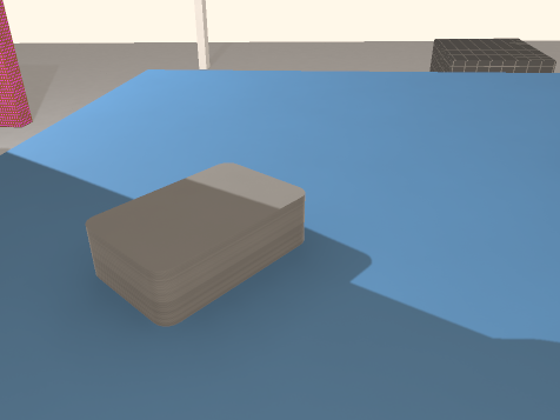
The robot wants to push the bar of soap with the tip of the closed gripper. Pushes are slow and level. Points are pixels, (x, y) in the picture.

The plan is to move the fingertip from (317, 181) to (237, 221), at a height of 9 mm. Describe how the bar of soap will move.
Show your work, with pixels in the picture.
In the picture, it goes mostly left.
The center of mass is at (201, 230). Projected to the push's height, it's at (202, 238).
The push's line passes through the center of mass.
Pushing left, through the center of mass, slides it with almost no turn.
Answer: It slides along with almost no turn.
